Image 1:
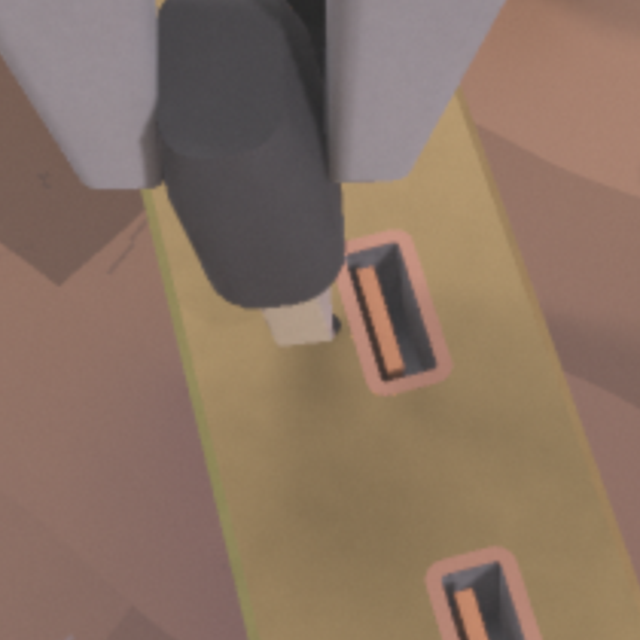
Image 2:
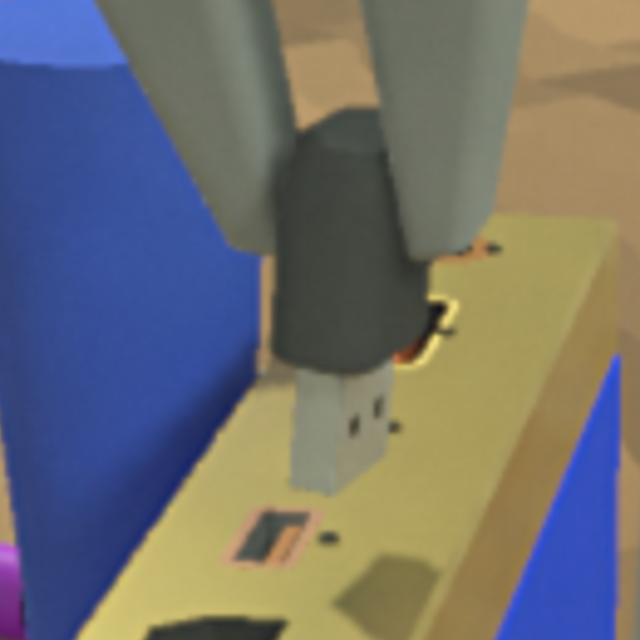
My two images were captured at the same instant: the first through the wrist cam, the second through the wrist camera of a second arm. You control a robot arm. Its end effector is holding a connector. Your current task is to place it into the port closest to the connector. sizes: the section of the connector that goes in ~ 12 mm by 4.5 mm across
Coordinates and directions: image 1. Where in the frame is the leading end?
(301, 275)

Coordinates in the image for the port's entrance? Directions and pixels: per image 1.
(390, 310)

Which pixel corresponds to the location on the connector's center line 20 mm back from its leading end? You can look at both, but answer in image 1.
(253, 149)

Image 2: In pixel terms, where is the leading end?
(338, 471)

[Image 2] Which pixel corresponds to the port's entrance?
(272, 537)

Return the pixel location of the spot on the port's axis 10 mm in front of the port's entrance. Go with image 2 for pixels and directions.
(268, 433)

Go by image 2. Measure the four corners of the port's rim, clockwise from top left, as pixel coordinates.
(263, 510), (313, 513), (282, 564), (231, 561)

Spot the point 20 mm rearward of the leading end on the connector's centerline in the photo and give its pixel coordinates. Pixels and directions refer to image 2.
(354, 255)

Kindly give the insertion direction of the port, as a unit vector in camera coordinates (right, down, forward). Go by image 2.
[0.02, 0.88, 0.48]

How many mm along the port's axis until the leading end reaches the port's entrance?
7.2 mm

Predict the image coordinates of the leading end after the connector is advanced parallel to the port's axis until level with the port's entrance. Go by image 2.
(340, 547)

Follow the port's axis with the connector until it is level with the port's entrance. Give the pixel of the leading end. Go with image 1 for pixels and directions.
(308, 316)

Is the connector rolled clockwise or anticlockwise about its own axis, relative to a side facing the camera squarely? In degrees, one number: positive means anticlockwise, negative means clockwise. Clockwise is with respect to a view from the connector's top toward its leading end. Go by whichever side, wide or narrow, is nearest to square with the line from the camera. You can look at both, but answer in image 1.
-16

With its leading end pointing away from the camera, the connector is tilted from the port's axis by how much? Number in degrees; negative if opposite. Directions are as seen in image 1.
1

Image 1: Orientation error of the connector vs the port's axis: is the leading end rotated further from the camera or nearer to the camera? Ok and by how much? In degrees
1° further

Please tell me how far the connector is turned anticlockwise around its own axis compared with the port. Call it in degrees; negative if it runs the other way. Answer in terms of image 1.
-12

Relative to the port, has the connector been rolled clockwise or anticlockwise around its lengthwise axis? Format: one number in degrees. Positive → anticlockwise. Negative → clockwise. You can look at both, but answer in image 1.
-12

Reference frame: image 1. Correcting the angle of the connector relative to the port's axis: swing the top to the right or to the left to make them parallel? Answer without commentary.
Right

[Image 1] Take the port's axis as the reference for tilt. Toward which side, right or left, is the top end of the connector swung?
left

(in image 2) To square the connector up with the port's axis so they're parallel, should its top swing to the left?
Yes
